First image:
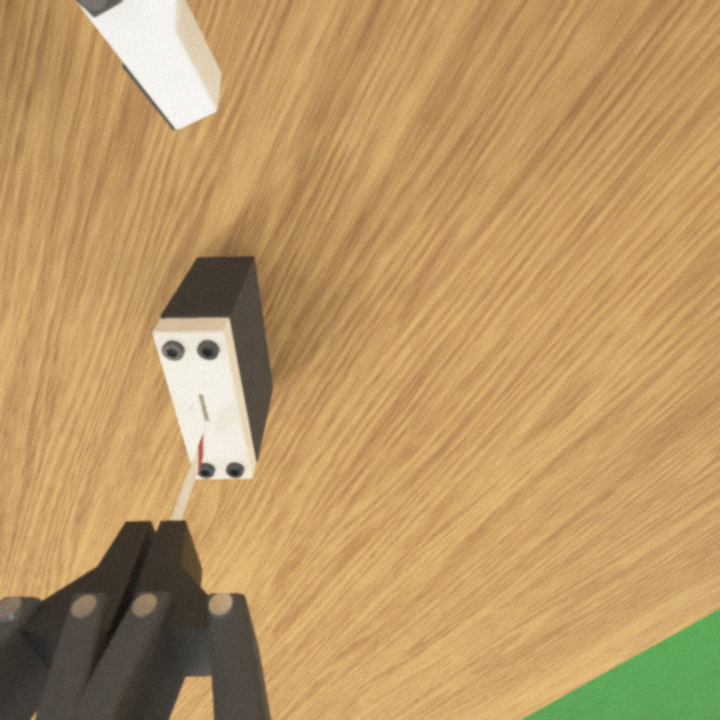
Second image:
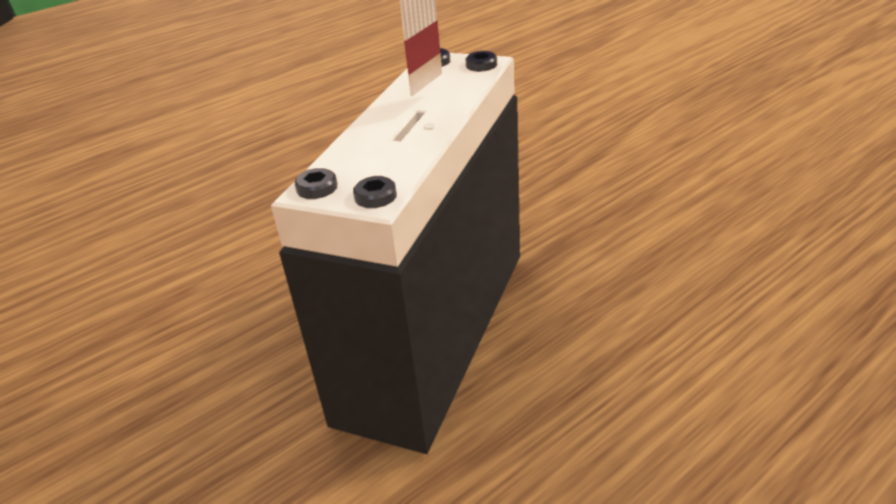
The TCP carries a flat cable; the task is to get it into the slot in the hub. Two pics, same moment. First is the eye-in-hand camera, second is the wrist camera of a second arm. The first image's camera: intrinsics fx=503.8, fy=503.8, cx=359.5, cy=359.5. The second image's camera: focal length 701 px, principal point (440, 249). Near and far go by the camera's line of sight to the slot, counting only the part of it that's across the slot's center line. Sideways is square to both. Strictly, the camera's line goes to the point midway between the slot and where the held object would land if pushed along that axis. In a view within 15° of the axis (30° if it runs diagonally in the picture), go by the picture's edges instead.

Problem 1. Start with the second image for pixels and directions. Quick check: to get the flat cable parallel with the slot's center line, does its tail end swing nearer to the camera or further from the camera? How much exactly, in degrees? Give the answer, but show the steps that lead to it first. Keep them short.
Tip at (426, 84)
10 mm back along its center line: (421, 29)
If it were straight, that would be at (421, 29)
The difference has a component of 0.3 px nearer to the camera
At about 2.05 px/mm, that's 0.3 / 2.05 = 0.1 mm
Its tail end leans asin(0.1 / 10) = 1° that way, so its tip points further from the camera
So: 1° further

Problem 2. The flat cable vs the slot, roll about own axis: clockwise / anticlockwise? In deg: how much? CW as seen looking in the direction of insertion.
11° clockwise

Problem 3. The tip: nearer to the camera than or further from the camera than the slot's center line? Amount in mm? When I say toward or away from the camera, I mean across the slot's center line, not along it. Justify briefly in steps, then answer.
The second image: tip at (426, 84), slot at (408, 125)
The first image: tip at (205, 437), slot at (203, 408)
Let g be the gap along the axis, d the offset away from the second image's camera, and s the offset to the right in the second image
s ≈ 3.9 mm
In the second image it looks 6.7 mm out along the axis: 0.89 g + 0.45 d - 0.01 s = 6.7
In the first image it looks 3.7 mm across the axis (right is positive): 0.78 d - 0.63 s = 3.7
Solving: g = 3.6 mm, d = 7.9 mm
So: 7.9 mm further

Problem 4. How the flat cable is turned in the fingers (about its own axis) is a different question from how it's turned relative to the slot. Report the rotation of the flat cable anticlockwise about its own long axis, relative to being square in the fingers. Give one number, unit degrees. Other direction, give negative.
-11
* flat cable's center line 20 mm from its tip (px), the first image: (188, 486)
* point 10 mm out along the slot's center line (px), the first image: (195, 430)
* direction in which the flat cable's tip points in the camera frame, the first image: [0.00, -0.56, 0.83]
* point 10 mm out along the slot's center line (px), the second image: (402, 70)
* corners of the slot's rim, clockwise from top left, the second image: (416, 110), (425, 111), (400, 140), (391, 139)
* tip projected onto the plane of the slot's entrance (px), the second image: (428, 103)
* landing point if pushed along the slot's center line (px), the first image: (208, 429)
